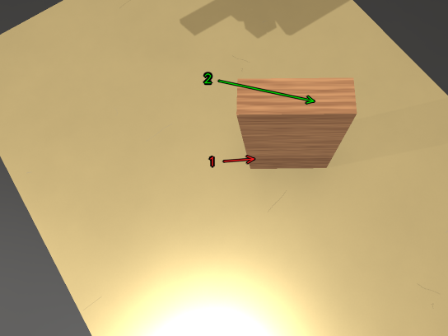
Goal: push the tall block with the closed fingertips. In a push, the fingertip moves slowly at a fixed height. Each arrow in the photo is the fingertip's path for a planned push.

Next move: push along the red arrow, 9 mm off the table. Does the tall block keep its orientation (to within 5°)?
Yes
